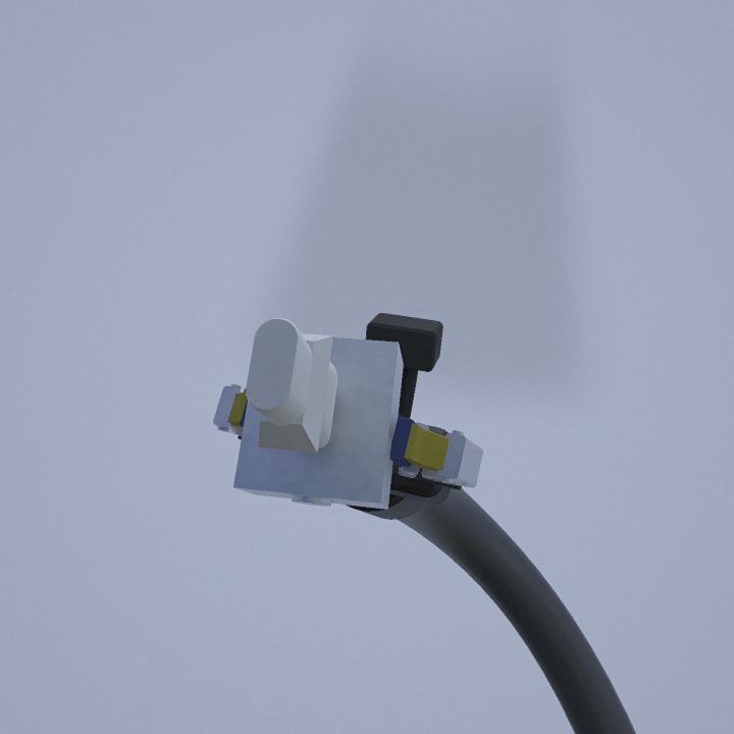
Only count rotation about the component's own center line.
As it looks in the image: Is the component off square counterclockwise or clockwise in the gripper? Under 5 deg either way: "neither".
counterclockwise
